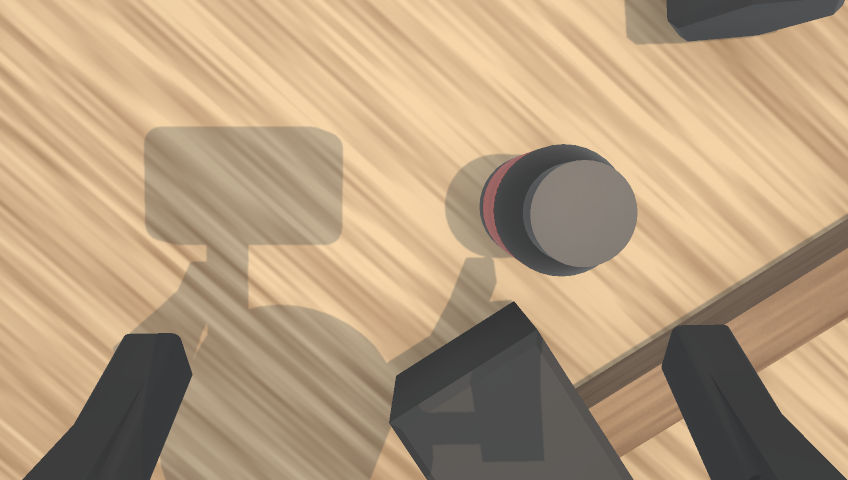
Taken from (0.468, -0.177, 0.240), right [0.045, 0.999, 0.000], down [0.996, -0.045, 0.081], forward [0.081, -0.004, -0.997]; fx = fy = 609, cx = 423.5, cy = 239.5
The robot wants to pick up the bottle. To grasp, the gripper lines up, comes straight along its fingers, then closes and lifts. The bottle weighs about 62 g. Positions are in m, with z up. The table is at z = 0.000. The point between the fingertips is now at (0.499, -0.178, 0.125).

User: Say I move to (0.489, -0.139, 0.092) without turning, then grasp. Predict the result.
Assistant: The fingers miss it, and close on air.

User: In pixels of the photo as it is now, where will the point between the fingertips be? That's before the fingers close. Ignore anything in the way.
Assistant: (583, 270)
